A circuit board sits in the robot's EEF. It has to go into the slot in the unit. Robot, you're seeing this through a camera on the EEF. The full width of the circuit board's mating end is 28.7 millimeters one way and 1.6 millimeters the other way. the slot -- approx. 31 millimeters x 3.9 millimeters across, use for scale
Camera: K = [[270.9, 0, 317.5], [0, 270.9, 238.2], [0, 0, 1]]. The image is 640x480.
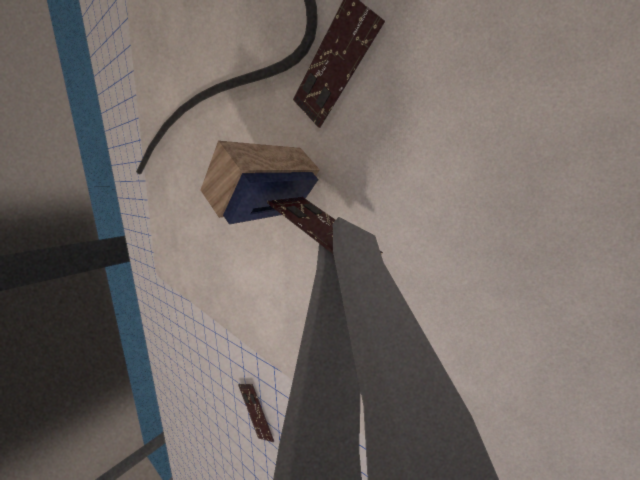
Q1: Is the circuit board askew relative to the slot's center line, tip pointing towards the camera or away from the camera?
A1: away

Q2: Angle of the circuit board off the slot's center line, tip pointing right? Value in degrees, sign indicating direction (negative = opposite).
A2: -12

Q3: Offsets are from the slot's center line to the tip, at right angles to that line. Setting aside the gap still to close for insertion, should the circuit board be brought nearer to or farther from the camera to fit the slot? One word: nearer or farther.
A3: farther

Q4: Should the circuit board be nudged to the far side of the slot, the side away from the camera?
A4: Yes
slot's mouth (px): (273, 208)
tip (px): (285, 199)
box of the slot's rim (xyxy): [251, 203, 292, 213]
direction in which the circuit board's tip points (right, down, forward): [-0.71, -0.55, 0.44]
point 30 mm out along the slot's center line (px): (301, 246)
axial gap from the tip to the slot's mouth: 0.31 cm
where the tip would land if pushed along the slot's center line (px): (282, 195)
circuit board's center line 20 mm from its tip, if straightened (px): (305, 224)
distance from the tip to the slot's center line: 1.05 cm
